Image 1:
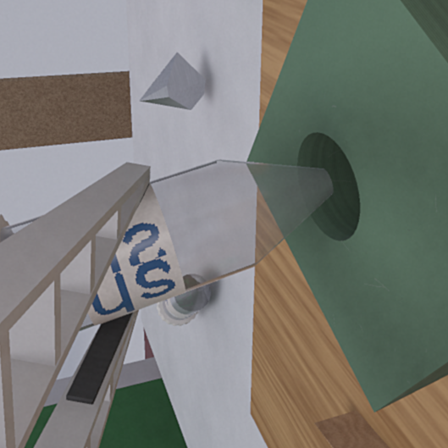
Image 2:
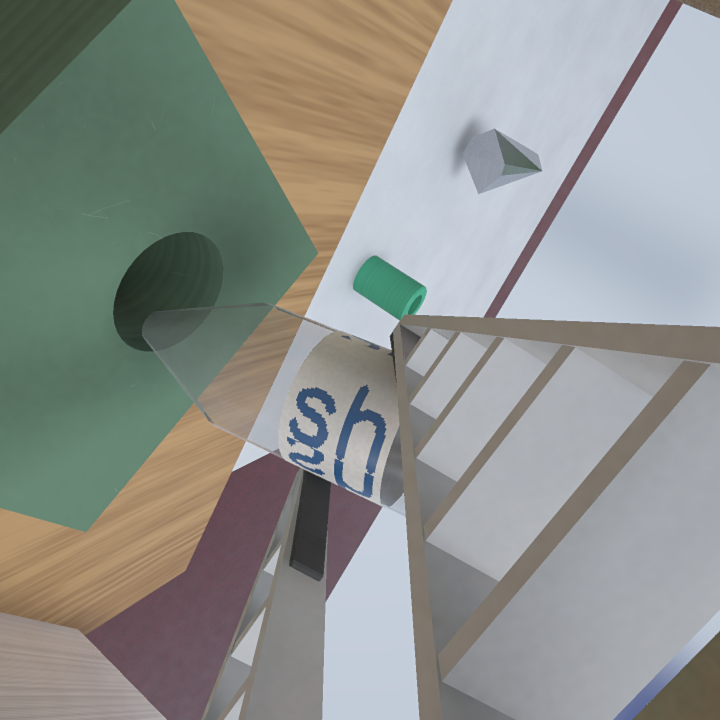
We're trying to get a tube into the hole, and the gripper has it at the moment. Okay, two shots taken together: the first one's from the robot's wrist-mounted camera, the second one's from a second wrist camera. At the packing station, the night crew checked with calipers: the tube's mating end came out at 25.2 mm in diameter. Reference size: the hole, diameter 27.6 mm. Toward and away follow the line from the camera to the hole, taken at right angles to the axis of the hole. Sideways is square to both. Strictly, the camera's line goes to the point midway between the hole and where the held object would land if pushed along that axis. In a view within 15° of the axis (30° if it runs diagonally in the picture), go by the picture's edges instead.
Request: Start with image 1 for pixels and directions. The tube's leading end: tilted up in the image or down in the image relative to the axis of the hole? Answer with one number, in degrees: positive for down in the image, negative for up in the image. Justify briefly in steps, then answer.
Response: Leading end at [327, 181]
30 mm back along its center line: [204, 223]
If it were straight, that would be at [209, 216]
The difference has a component of 5.9 px down in the image
At about 4.64 px/mm, that's 5.9 / 4.64 = 1.3 mm
Its rear end leans asin(1.3 / 30) = 2° that way, so its leading end points up in the image
Final answer: -2
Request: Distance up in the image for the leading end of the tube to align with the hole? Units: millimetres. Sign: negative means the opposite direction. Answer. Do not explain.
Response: -1.2
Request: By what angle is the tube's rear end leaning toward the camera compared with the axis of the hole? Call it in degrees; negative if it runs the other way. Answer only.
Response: -12
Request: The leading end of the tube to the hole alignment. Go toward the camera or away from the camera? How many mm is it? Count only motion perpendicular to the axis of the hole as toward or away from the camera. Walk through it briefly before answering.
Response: Image 1: leading end at [327, 181], hole at [326, 187]
Image 2: leading end at [153, 326], hole at [171, 293]
Let g be the gap along the axis, d the offset away from image 1's camera, and s the offset downward in image 1
s ≈ -1.2 mm
In image 1 it looks -0.5 mm out along the axis: 0.87 g + 0.5 d = -0.5
In image 2 it looks 7.4 mm across the axis (down is positive): -0.86 d - 0.52 s = 7.4
Solving: g = 4.0 mm, d = -7.9 mm
Final answer: Away, 7.9 mm
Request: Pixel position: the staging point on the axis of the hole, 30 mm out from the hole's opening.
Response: [215, 219]
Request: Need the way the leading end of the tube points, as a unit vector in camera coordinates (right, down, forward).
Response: [0.92, -0.30, 0.26]
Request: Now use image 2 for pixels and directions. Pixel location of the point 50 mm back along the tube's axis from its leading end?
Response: [373, 420]
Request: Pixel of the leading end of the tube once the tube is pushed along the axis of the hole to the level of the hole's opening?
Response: [141, 316]
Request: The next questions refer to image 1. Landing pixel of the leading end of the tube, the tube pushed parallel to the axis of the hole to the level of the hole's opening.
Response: [341, 177]
